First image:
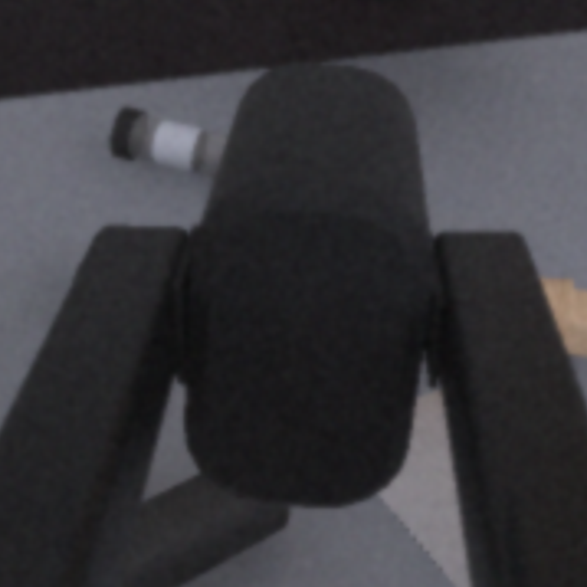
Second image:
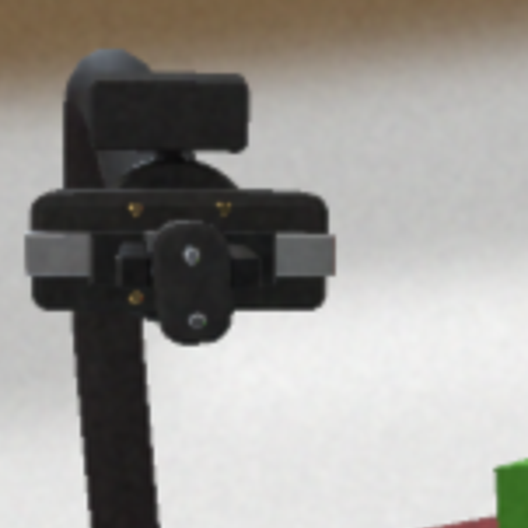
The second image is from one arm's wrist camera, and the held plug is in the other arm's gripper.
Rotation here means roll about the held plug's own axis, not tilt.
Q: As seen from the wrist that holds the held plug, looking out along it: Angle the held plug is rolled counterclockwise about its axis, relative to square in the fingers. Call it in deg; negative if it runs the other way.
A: -5
